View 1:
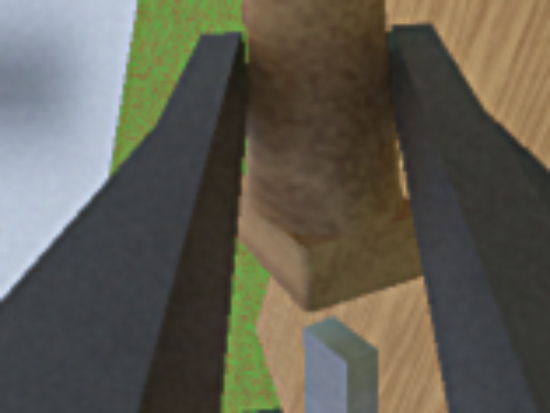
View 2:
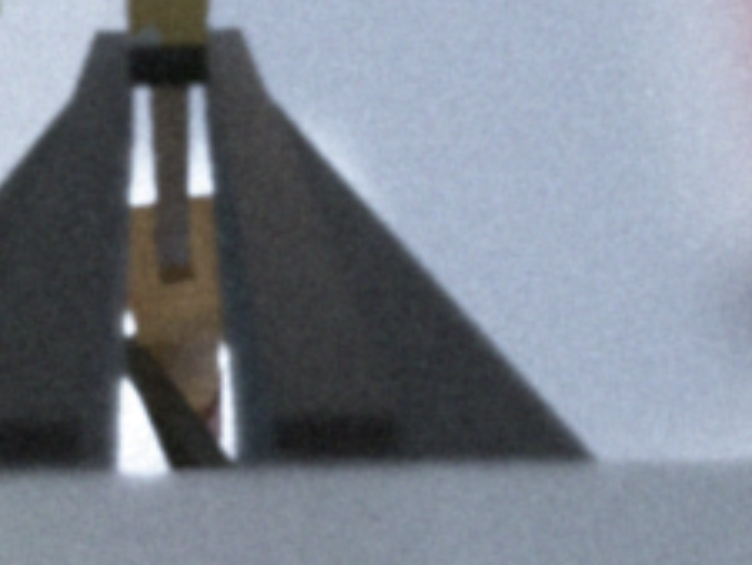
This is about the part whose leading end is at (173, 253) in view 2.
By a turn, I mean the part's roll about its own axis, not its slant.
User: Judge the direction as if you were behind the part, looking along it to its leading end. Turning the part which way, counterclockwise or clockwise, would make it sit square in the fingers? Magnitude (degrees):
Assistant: Clockwise, 26°
